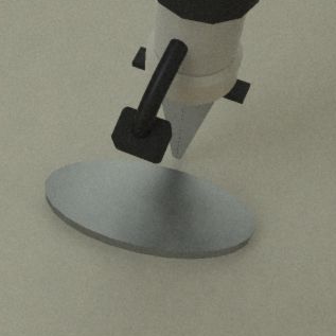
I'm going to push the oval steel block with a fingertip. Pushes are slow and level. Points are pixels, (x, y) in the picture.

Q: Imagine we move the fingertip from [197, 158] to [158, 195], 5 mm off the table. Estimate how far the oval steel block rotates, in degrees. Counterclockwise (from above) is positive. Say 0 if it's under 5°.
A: 0
